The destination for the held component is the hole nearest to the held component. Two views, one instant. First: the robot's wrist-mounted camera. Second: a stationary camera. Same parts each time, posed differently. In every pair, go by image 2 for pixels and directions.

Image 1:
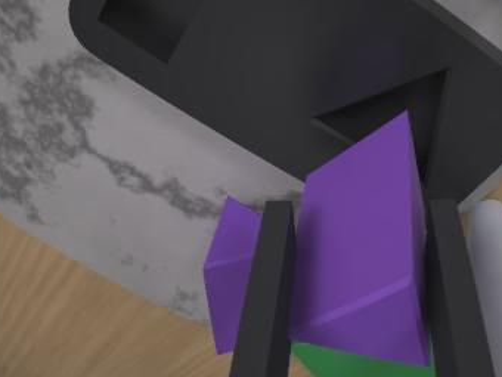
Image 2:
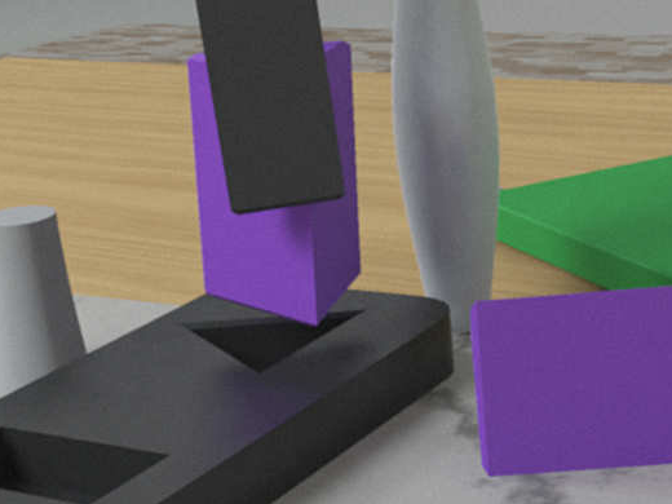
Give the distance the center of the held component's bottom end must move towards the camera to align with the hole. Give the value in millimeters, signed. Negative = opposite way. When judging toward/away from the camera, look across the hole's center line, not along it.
-3.9

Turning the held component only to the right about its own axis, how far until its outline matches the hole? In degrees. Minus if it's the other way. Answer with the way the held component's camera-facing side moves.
-16.5

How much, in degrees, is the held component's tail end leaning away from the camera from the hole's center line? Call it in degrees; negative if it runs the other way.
-0.9
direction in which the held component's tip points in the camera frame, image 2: [0.05, 0.95, 0.32]

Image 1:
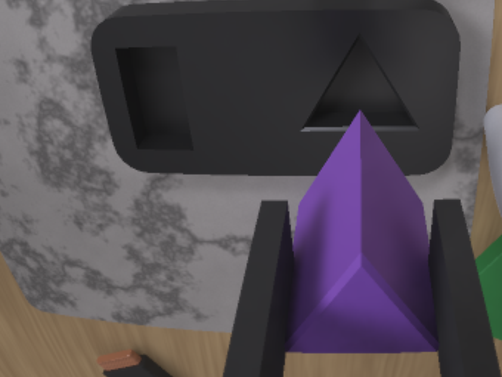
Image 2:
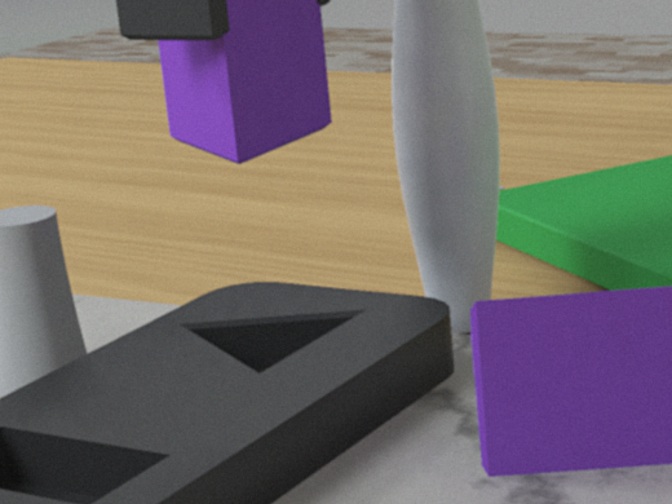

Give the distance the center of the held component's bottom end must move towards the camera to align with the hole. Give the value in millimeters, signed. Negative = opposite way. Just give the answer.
0.0

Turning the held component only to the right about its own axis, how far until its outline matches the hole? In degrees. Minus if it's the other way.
0.0

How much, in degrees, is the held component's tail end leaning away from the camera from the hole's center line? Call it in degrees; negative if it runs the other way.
0.0
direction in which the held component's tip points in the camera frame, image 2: [0.09, 0.95, 0.31]
